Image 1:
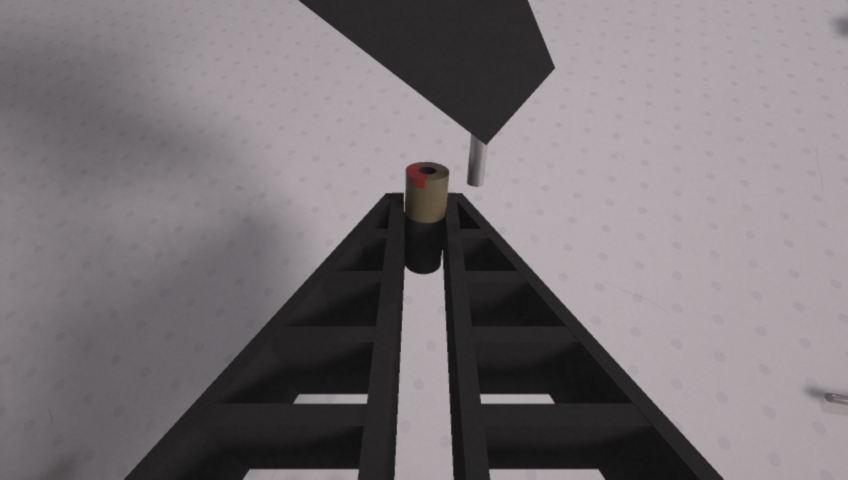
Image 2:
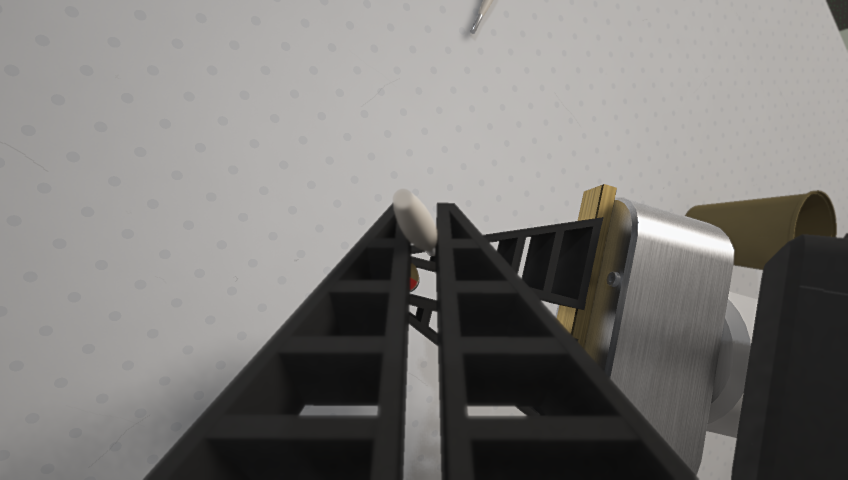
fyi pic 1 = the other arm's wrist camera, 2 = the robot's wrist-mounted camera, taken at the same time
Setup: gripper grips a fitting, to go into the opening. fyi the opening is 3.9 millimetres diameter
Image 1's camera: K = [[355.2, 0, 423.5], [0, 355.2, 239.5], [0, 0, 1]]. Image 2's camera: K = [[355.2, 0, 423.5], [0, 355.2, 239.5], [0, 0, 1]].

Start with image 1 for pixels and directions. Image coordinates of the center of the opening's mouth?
[427, 170]

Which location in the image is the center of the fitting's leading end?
[475, 183]

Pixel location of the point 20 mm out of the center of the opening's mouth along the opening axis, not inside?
[433, 69]

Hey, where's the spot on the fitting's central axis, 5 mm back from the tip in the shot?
[477, 159]

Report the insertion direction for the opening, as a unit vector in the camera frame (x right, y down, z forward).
[-0.05, 0.81, 0.58]

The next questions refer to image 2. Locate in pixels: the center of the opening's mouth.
[402, 275]

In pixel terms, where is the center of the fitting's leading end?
[431, 250]

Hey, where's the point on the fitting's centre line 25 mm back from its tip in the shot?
[423, 236]

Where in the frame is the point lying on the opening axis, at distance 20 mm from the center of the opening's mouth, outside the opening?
[397, 271]

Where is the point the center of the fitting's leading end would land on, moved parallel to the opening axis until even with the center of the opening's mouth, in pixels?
[431, 250]

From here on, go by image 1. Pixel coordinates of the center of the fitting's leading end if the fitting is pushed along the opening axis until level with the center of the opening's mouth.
[474, 186]

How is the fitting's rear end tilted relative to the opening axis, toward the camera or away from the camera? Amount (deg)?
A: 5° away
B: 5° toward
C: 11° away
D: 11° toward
A

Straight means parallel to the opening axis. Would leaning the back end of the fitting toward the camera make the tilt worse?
No

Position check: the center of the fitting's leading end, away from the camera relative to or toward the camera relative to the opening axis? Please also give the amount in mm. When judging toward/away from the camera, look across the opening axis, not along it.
5.4 mm toward

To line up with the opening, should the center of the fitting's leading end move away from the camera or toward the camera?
Away

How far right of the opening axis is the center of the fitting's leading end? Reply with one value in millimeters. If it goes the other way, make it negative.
10.1

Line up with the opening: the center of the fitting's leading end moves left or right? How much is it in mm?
10.1 mm left

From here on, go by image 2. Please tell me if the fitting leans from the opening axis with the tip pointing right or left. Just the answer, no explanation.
Right
